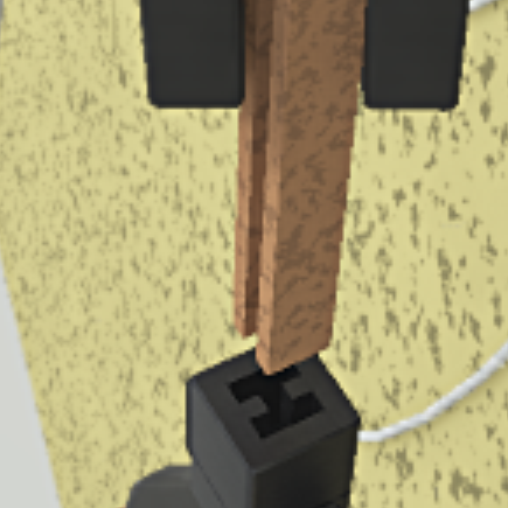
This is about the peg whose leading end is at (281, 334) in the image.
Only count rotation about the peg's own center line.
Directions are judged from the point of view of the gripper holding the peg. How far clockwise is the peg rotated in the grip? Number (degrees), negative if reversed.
-30.6
